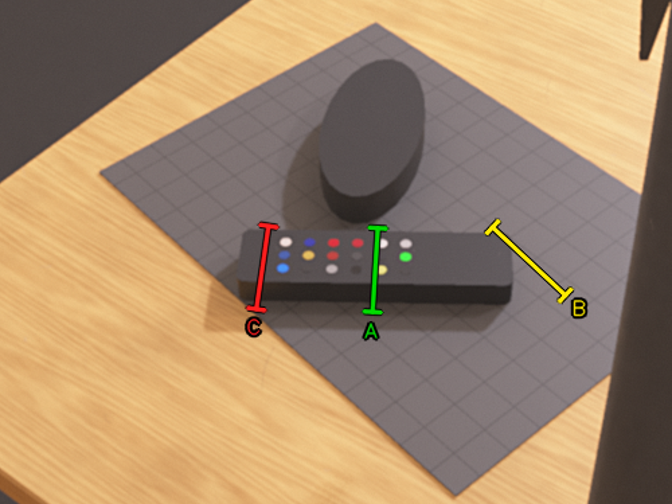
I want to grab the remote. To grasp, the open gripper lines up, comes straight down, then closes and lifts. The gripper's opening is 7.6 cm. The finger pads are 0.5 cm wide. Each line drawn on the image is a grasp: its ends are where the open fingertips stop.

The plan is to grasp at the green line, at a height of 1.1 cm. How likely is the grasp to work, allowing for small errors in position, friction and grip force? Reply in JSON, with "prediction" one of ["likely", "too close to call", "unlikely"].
{"prediction": "likely"}
